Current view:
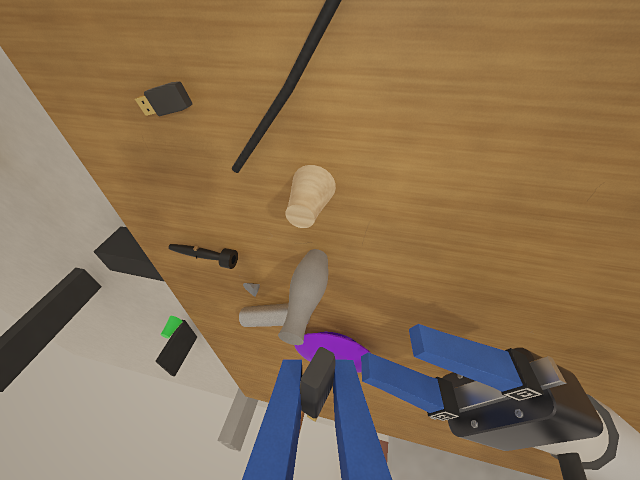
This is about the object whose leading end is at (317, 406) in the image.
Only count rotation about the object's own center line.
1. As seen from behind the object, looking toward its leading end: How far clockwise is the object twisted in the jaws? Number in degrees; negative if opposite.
28

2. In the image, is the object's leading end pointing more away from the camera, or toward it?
Away

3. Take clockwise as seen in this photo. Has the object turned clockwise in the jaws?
Yes

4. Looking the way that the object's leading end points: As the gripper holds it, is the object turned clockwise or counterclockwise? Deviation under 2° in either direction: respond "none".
Clockwise

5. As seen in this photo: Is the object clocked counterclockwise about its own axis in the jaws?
No
